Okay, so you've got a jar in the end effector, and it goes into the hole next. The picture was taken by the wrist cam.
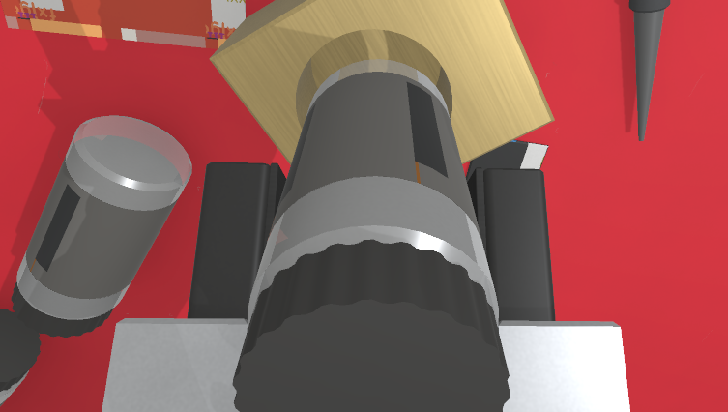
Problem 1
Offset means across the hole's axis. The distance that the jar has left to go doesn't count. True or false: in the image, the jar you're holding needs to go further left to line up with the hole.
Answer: True
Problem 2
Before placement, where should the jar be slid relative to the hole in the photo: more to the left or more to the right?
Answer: It should be slid more to the left.
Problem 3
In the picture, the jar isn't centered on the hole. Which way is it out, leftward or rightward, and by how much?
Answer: Rightward, 1 mm
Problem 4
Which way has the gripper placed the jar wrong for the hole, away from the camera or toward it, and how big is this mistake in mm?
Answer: Away from the camera, 2 mm.
